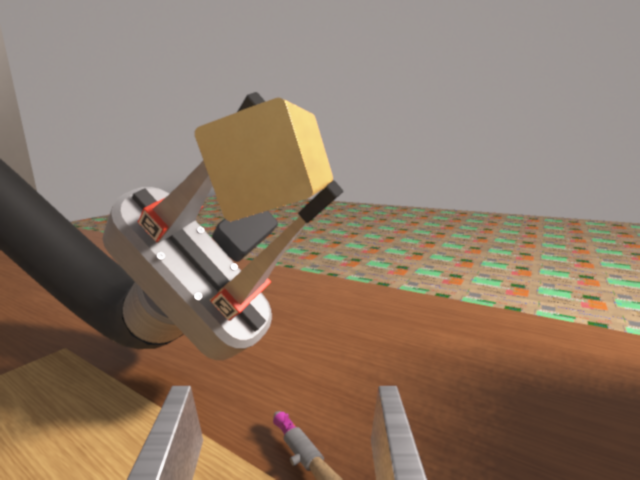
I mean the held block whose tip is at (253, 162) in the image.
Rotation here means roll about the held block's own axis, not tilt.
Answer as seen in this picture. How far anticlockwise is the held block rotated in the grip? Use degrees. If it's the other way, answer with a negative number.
-25.0
